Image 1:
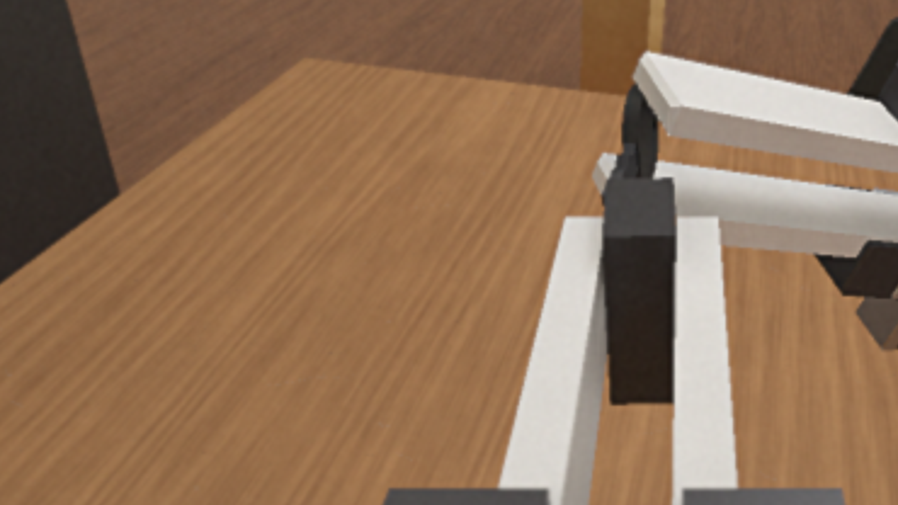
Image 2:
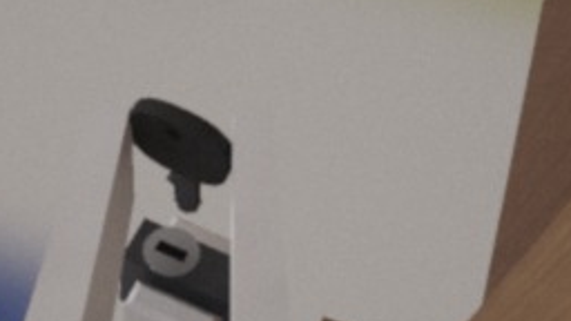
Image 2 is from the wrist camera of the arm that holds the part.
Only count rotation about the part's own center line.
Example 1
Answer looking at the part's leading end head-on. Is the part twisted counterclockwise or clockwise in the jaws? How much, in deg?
Counterclockwise, 26°
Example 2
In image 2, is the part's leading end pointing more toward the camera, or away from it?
Away
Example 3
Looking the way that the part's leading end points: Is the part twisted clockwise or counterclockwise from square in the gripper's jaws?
Clockwise
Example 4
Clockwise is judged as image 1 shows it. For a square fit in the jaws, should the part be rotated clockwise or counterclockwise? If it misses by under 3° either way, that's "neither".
Clockwise
